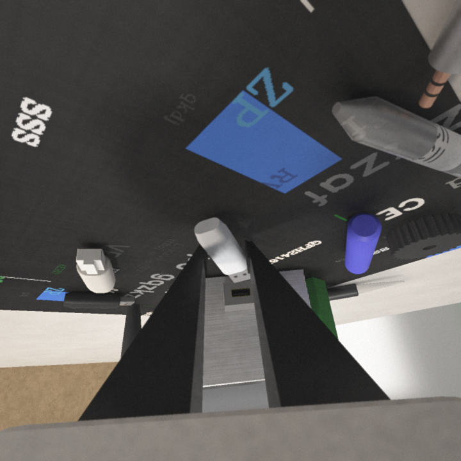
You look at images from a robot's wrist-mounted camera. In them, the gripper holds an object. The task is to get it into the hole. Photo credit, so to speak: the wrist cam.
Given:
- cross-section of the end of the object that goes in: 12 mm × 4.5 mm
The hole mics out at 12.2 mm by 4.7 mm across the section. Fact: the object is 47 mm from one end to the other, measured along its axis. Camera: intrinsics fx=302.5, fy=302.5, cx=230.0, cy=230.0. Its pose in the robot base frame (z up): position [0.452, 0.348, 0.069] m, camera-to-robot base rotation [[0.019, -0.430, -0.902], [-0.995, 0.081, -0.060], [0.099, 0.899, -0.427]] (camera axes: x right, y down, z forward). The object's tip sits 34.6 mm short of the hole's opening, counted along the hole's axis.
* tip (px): (243, 277)
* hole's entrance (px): (240, 292)
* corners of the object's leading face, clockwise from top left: (234, 276), (253, 271), (254, 278), (234, 283)
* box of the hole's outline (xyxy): [231, 288, 250, 296]
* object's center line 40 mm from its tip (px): (212, 234)
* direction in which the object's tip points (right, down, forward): [0.40, 0.62, 0.68]
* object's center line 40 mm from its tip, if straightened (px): (249, 251)
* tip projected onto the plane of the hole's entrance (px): (240, 292)
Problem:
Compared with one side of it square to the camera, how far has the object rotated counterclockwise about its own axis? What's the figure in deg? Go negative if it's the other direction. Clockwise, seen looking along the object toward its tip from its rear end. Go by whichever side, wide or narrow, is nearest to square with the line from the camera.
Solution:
-27
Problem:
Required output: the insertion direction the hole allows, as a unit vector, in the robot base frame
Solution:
[-1.00, 0.00, 0.00]
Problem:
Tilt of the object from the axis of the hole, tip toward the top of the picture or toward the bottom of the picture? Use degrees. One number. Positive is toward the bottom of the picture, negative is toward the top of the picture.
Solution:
15
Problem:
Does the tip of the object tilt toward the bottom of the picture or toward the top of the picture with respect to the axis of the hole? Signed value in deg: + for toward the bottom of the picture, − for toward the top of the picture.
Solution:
15
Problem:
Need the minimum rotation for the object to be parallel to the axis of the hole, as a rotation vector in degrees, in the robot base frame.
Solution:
[0, -18, -23]
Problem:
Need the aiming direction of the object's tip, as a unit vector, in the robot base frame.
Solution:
[-0.87, -0.39, 0.30]
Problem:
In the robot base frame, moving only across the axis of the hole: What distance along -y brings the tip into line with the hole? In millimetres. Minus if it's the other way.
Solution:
0.0
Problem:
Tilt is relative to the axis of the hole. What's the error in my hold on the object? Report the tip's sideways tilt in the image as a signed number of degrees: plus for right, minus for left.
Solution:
24°
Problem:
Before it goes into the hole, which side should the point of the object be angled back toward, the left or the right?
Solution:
It should be angled back toward the left.
